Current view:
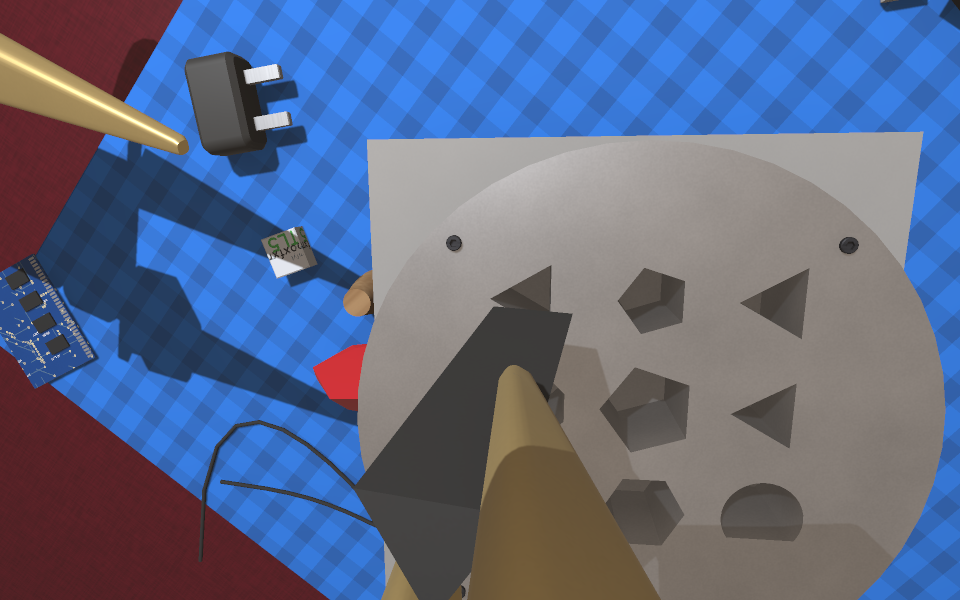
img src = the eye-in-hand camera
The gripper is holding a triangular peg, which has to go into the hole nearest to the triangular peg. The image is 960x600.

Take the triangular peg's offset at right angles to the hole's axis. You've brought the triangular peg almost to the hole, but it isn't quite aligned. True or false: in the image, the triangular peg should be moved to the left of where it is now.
True
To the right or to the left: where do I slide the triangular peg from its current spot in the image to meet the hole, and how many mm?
To the left, 1.0 mm
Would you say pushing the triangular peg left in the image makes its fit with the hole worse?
No
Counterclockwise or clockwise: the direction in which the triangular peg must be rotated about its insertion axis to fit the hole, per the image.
counterclockwise
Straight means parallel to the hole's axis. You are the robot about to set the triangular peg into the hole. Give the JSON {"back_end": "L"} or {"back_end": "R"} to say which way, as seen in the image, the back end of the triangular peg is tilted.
{"back_end": "L"}
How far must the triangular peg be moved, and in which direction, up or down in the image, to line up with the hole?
4.5 mm up
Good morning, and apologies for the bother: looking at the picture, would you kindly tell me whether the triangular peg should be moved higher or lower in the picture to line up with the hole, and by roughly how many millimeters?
Higher, by 4.5 mm
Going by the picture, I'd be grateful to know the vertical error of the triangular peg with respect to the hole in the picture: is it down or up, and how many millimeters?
Down, 4.5 mm
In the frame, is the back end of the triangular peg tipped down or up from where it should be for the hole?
down
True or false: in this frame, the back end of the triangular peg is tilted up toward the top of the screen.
False
